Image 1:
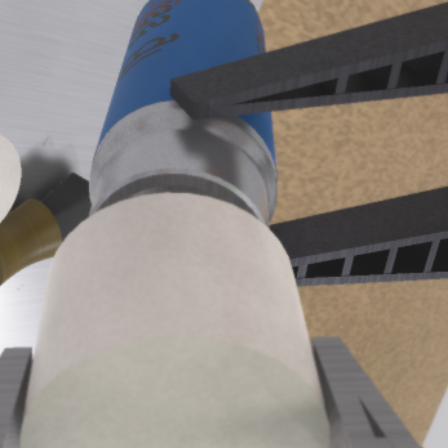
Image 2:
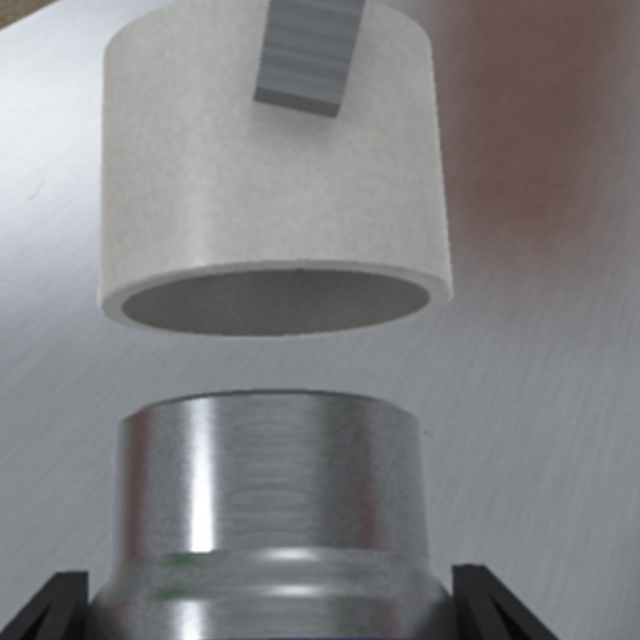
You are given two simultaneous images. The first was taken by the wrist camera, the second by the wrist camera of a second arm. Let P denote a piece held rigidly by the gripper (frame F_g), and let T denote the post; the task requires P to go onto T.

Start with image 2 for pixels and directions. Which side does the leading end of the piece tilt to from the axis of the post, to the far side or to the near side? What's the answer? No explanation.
Far side

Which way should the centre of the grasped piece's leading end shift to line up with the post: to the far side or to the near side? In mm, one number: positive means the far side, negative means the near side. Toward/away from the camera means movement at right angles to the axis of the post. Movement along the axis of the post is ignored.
0

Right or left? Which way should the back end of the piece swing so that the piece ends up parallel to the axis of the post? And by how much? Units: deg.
Right, 1°
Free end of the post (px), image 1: (176, 250)
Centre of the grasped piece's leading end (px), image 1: (170, 293)
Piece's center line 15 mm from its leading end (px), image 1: (172, 365)
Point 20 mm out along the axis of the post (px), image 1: (167, 330)
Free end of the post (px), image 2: (267, 425)
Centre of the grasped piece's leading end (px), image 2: (276, 306)
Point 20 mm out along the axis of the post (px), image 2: (264, 245)
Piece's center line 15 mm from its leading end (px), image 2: (271, 176)
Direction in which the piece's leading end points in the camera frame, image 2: [0.03, 0.93, -0.37]
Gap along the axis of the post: 13 mm
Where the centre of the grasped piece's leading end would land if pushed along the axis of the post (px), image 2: (278, 425)
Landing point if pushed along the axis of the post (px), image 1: (175, 244)
